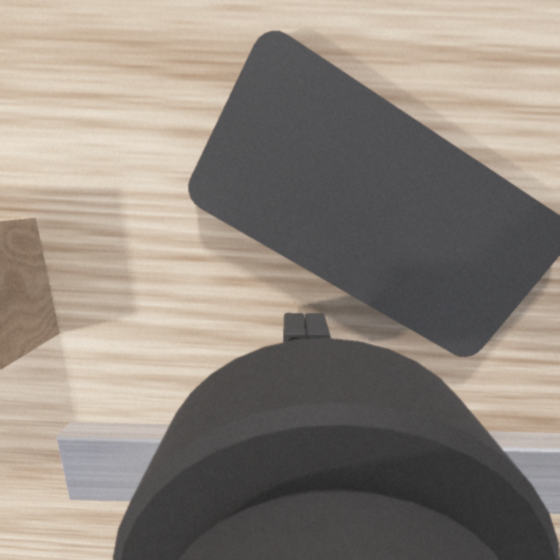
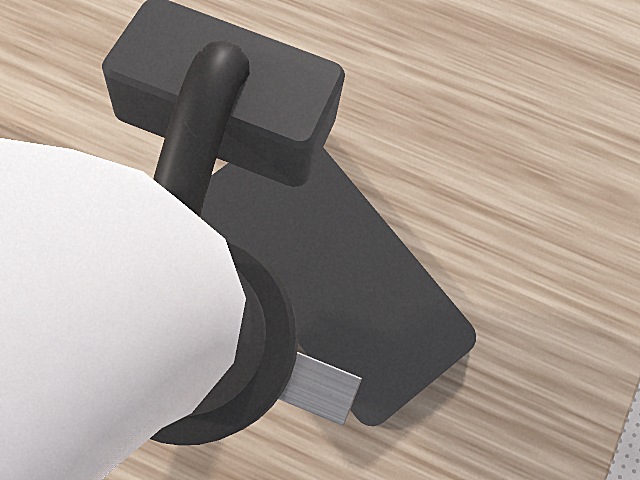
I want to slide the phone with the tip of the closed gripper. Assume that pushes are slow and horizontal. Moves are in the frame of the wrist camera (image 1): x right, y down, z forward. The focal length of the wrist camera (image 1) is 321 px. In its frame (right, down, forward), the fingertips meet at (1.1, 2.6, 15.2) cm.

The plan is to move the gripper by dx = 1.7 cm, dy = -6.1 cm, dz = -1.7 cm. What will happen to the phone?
It slides, and turns clockwise by about 25° (seen from above).

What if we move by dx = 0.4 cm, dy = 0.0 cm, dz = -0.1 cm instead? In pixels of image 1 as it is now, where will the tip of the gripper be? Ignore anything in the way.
(311, 335)
